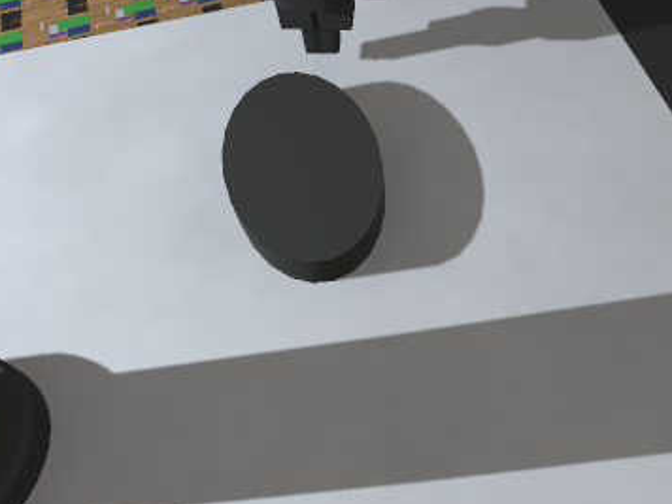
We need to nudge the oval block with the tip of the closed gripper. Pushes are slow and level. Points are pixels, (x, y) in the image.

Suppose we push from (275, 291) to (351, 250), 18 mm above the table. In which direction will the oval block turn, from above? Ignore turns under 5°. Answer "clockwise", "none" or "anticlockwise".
anticlockwise
